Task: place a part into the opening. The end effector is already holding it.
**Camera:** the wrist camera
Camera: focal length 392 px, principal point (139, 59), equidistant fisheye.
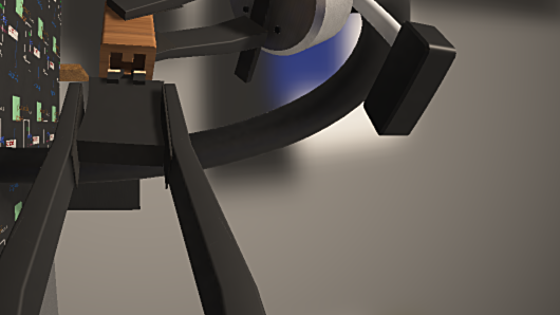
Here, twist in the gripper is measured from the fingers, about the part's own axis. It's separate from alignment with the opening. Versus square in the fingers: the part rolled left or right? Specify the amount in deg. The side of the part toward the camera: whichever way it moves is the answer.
0°

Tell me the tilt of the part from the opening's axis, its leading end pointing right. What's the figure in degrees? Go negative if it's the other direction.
4

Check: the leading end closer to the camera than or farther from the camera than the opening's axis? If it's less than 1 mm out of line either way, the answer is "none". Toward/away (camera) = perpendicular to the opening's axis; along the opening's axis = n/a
closer

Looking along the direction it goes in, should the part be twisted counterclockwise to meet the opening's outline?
No.

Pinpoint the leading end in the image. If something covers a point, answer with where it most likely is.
(127, 77)

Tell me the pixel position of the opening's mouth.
(126, 67)

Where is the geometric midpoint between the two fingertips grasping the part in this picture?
(122, 101)

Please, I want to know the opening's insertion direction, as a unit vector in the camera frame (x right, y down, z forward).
[-0.03, -0.58, 0.82]

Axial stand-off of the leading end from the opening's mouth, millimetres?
9.6 mm

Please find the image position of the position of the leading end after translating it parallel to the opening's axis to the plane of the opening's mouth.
(127, 62)

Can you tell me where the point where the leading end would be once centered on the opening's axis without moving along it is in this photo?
(126, 82)
